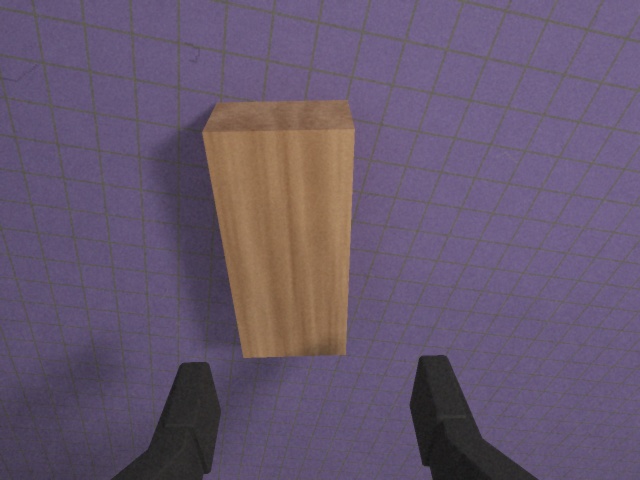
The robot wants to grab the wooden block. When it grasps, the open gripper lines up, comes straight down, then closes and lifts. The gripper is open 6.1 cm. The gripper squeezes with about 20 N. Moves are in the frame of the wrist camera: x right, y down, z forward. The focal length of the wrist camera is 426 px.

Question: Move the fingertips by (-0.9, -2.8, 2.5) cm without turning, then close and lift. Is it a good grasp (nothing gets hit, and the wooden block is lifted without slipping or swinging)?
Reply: Yes

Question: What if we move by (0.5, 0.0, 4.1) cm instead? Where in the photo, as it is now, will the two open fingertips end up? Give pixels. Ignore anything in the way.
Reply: (251, 352) and (402, 348)

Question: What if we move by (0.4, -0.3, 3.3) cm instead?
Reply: (246, 350) and (403, 345)
